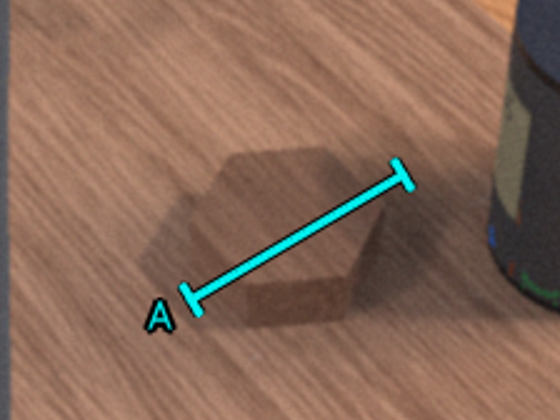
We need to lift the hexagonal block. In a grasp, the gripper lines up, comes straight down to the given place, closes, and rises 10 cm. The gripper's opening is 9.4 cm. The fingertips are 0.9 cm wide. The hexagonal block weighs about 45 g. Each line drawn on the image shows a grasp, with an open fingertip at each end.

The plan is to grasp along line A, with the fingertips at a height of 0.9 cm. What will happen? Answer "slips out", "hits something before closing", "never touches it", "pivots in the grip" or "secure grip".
secure grip
